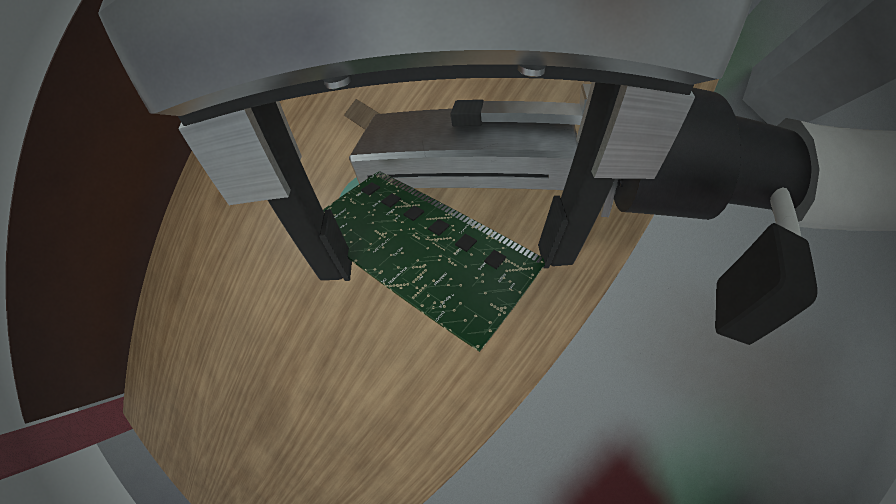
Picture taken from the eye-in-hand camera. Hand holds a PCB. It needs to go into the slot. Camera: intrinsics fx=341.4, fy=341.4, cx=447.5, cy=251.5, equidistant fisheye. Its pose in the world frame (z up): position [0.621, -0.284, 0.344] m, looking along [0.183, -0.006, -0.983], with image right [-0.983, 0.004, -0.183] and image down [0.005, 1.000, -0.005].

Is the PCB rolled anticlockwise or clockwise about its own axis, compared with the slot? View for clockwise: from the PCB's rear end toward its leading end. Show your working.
Across its leading end, its midline runs from (382, 173) to (542, 258)
Matched to the slot, that would run from (384, 182) to (544, 248)
So it's rolled about 8° clockwise
So: Clockwise
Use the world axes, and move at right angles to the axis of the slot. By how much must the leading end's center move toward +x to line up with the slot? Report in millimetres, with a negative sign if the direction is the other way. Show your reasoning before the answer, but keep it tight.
Move to the right ≈ -3.5 mm, along [-0.96, 0.21, -0.20]
Move away from the viewer ≈ 3.0 mm, along [0.29, 0.57, -0.77]
x: -3.5 × -0.96 + 3.0 × 0.29 = 4.2 mm
So: 4.2
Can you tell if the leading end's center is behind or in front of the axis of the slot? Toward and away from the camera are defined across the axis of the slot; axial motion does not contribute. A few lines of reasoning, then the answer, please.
Leading end at (453, 209), slot at (453, 175)
Gap along the axis ≈ 26.6 mm
Pushed straight in, it lands at (461, 172)
Its miss has a component of 4.5 px toward the viewer
Scale that way ≈ 1.5 px/mm
Offset = 4.5 / 1.5 = 3.0 mm
So: In front
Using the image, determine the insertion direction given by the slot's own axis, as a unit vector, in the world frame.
[-0.05, -0.80, -0.60]
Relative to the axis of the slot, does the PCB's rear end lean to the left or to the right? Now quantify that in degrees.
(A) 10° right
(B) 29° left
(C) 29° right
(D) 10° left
B
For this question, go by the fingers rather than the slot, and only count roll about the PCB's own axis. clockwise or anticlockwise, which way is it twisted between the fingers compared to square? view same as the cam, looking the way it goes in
clockwise
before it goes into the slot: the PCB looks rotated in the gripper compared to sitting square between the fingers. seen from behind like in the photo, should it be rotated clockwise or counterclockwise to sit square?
counterclockwise
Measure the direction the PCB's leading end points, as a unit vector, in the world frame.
[-0.51, -0.60, -0.62]
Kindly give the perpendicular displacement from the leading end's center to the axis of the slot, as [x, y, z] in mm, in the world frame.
[4.2, 1.0, -1.6]
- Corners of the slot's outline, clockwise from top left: (370, 175), (544, 174), (544, 177), (371, 178)
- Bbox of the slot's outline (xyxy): [370, 174, 544, 178]
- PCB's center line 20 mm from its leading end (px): (424, 235)
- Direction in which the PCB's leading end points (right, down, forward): [0.61, -0.59, 0.52]
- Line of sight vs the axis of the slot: 41°
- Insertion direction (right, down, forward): [0.16, -0.79, 0.59]
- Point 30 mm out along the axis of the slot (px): (443, 218)
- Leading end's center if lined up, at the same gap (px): (444, 212)
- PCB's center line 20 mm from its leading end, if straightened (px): (446, 244)
